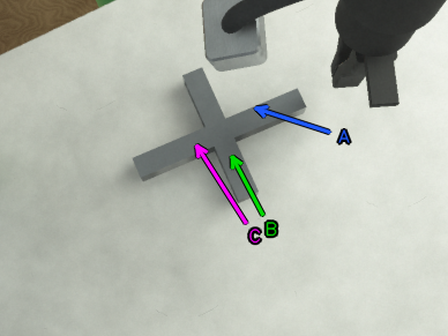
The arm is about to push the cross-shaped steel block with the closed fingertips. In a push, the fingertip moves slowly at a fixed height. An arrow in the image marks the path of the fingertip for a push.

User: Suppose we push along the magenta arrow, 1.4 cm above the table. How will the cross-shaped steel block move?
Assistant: It slides, and turns clockwise by about 25° (seen from above).
